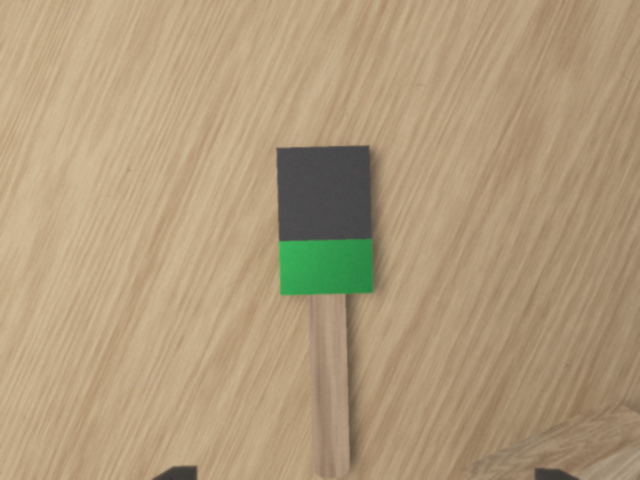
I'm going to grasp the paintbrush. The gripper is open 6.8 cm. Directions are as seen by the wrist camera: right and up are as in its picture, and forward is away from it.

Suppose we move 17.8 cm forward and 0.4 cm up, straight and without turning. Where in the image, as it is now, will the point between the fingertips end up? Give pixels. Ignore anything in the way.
(336, 324)

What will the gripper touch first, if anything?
The table

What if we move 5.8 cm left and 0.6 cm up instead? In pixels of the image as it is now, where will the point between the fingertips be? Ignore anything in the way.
(76, 449)

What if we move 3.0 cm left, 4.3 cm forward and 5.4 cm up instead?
(245, 220)

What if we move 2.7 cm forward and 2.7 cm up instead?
(357, 325)

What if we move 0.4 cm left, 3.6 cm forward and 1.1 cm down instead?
(339, 461)

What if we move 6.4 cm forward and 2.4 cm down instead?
(349, 466)
